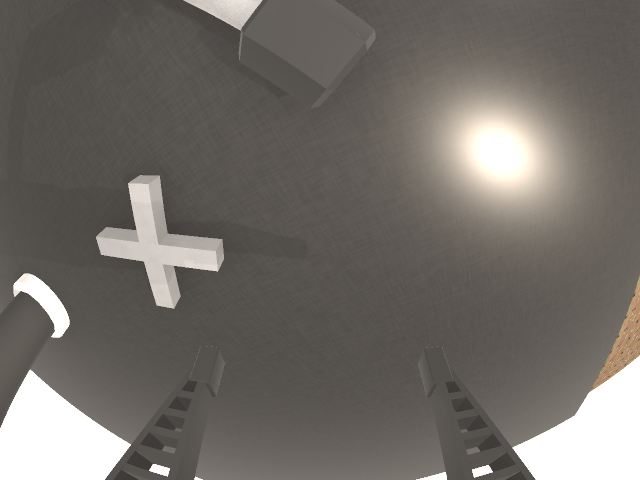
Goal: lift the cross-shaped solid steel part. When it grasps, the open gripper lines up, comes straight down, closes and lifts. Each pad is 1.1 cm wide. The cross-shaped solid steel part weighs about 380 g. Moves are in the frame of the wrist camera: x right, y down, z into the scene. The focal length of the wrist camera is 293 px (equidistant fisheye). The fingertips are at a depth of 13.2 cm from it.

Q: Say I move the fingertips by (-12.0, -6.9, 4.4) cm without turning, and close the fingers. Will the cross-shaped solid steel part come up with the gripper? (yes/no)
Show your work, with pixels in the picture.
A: Open fingertips: (95, 224) and (207, 222)
Their height above the table: 1.2 cm
Way in: clear.
The fingers overlap it by 0.3 cm from their tips.
Width at the pads: 1.6 cm
Once gripped, the pads press on it head-on.
Weight: about 380 g
Center of mass: (155, 247), 2.2 cm horizontally from the middle of where it's gripped
The pads can hold that.
Answer: yes
